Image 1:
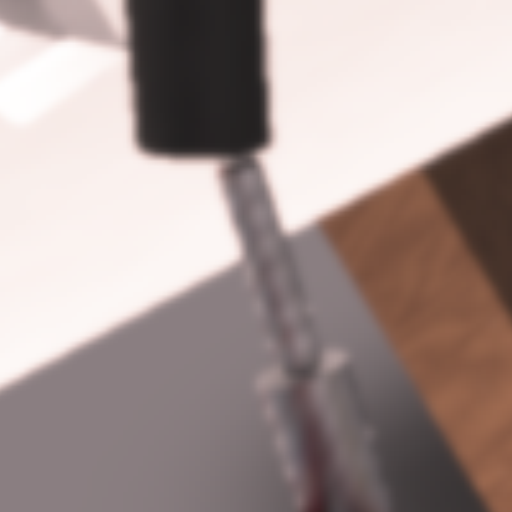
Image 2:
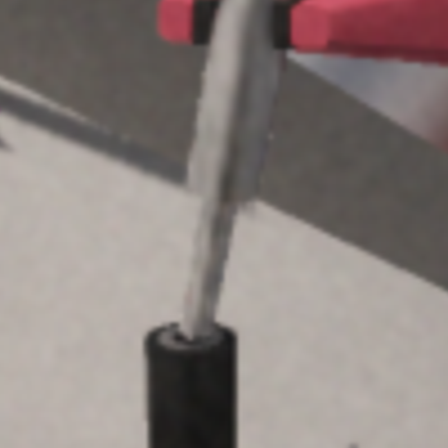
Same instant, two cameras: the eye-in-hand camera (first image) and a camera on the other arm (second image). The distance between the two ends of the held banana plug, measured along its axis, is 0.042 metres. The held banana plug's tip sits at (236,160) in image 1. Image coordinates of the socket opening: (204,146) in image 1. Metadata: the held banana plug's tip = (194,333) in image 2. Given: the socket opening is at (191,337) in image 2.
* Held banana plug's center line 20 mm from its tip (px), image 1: (309,391)
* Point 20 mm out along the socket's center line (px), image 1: (221,386)
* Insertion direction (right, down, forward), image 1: [0.01, -0.92, -0.39]
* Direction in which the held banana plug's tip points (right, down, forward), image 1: [-0.23, -0.89, -0.39]
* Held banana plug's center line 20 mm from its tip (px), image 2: (225,170)
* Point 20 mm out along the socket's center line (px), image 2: (187,168)
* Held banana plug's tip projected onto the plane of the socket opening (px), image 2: (195,345)
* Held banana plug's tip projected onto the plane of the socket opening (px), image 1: (235,141)

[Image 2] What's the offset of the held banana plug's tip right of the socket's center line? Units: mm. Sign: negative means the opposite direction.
0.5

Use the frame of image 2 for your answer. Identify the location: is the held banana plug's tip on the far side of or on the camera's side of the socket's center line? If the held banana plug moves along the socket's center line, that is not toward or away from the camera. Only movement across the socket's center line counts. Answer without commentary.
Camera's side

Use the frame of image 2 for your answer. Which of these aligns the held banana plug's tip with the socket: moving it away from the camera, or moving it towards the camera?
Away

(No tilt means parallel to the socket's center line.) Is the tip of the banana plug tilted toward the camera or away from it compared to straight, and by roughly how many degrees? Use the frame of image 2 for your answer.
Away from the camera, 9.6°

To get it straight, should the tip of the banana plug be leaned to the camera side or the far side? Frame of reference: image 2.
Lean it 9.6° to the camera side.

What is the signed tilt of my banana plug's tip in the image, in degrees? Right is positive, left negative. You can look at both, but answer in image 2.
-10.3°

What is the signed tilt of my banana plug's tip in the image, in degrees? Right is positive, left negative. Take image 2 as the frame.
-10.3°

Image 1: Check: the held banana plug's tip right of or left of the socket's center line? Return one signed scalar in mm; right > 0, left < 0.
2.4
